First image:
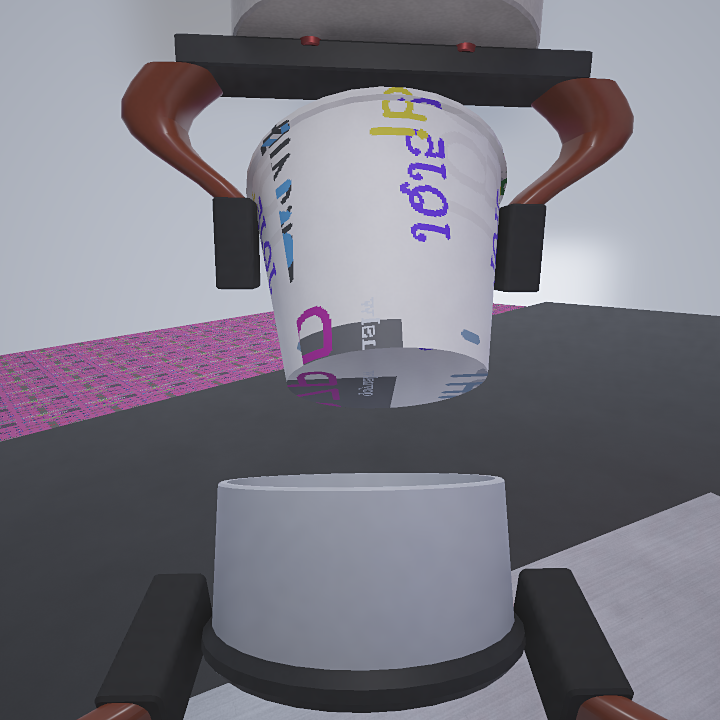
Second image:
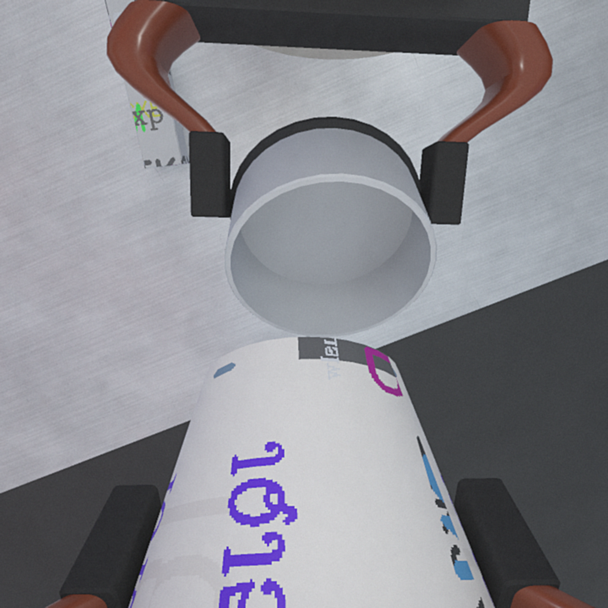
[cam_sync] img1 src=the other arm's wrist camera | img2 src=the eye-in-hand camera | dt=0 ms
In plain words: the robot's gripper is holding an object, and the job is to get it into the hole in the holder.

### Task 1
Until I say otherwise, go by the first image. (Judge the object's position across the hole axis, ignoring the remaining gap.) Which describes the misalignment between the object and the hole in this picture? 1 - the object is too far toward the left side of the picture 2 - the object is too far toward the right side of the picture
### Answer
2
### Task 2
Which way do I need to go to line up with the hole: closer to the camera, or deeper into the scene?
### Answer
Closer to the camera.
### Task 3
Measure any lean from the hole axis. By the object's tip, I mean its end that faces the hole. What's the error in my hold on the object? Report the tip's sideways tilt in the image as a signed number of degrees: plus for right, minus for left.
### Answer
2°
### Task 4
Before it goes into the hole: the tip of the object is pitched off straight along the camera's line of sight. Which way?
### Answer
Toward the lens
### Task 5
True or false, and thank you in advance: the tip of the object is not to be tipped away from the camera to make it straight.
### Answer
False
